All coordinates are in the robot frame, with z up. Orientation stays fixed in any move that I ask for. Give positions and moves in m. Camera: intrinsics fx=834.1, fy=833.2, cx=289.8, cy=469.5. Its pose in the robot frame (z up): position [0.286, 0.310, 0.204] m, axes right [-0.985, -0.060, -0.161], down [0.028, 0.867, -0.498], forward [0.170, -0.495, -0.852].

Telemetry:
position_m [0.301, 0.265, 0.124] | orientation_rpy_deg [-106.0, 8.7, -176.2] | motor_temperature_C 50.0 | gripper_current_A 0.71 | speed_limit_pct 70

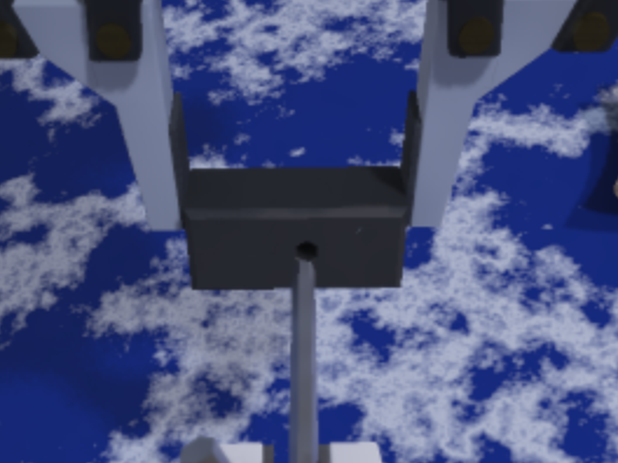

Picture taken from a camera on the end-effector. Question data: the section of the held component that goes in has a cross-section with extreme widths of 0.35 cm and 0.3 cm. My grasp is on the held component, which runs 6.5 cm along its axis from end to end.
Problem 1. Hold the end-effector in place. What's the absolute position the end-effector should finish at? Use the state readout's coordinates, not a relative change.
[0.301, 0.265, 0.124]
